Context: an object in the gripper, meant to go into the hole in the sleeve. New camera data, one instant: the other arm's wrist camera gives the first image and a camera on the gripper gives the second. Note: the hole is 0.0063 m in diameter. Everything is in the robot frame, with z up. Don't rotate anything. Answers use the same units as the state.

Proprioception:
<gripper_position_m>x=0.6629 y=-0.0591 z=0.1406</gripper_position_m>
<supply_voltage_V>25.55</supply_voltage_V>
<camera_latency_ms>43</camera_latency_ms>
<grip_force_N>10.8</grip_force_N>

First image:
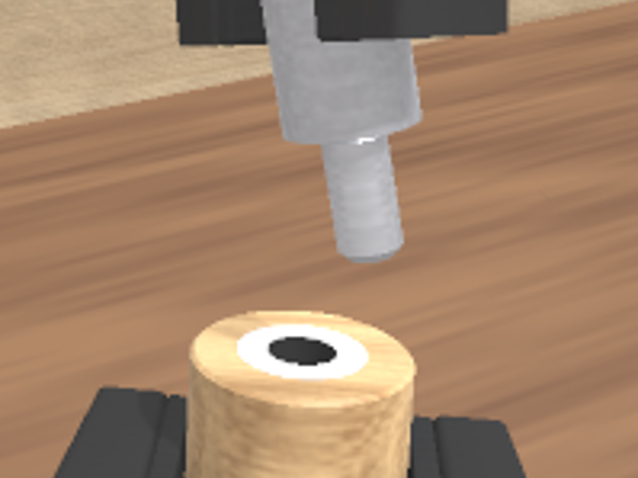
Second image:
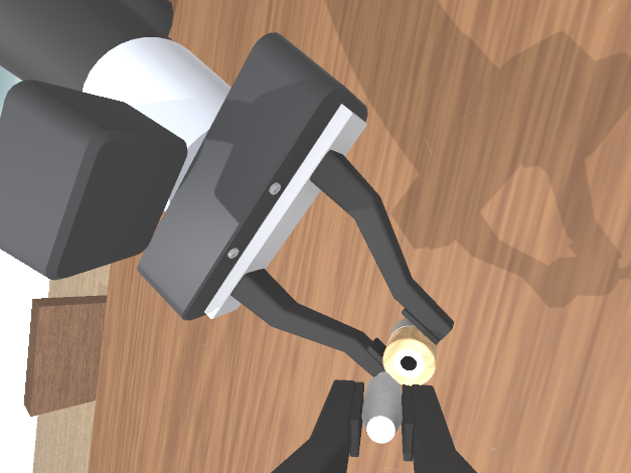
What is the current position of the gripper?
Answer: x=0.6629 y=-0.0591 z=0.1406
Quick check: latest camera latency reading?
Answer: 43 ms
